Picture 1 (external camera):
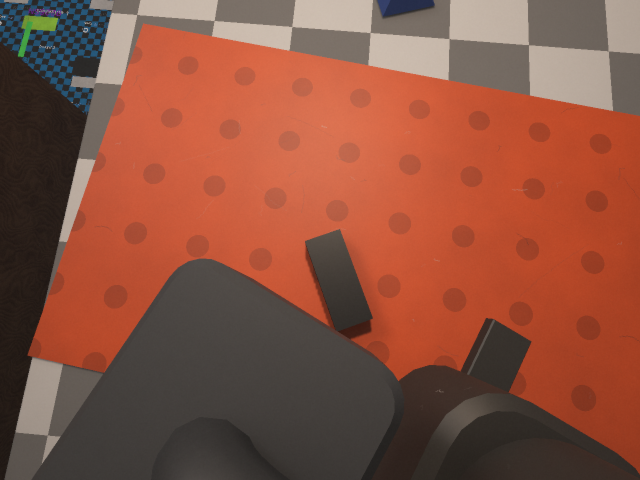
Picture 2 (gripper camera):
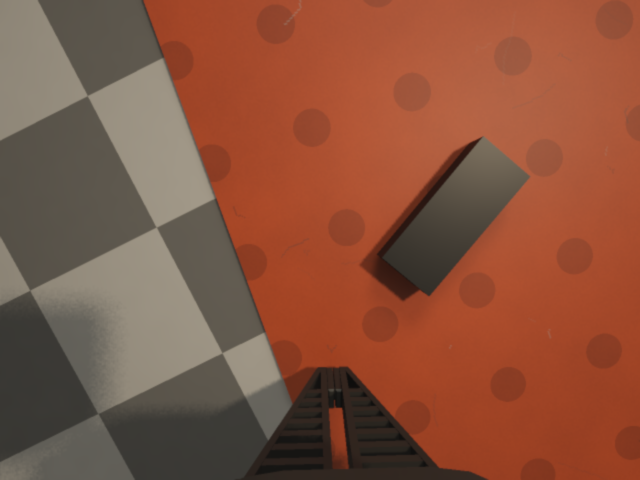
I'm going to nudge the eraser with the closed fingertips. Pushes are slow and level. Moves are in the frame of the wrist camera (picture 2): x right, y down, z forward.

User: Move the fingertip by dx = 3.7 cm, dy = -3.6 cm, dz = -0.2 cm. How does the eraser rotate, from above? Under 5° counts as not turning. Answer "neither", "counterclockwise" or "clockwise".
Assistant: counterclockwise
